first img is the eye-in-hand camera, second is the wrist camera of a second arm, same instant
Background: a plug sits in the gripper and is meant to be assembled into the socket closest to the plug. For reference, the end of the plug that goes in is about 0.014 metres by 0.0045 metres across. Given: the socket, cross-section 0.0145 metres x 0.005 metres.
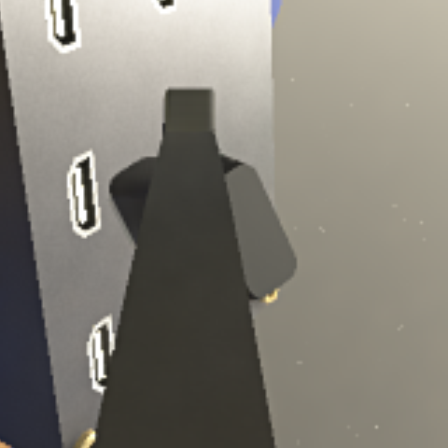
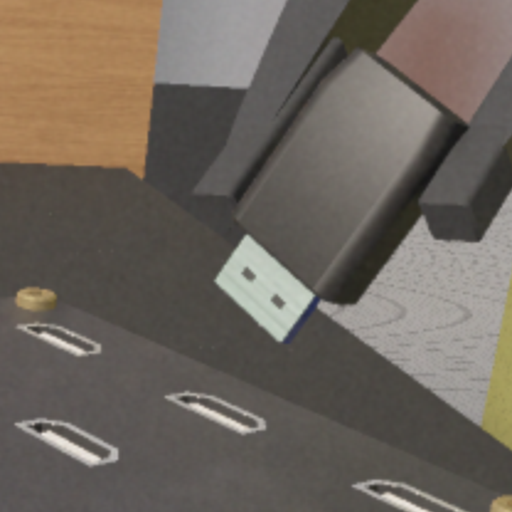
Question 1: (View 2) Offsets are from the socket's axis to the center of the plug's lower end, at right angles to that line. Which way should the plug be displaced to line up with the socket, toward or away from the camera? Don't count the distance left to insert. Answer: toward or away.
toward

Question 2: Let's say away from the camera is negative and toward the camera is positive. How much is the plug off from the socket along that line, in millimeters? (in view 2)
-1.5 mm

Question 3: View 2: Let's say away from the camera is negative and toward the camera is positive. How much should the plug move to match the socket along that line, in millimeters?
+1.5 mm

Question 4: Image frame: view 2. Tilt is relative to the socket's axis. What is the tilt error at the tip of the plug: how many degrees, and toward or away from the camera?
2° away from the camera

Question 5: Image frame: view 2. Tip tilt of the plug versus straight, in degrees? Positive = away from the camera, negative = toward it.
+2°

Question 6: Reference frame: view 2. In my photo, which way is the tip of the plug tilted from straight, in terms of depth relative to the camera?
Away from the camera

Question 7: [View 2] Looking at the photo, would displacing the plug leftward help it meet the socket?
Yes

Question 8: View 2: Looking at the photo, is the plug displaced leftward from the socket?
No

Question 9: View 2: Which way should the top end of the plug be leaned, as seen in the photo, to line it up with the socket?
Left

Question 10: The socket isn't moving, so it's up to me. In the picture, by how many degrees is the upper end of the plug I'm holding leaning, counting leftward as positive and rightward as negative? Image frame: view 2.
-27°
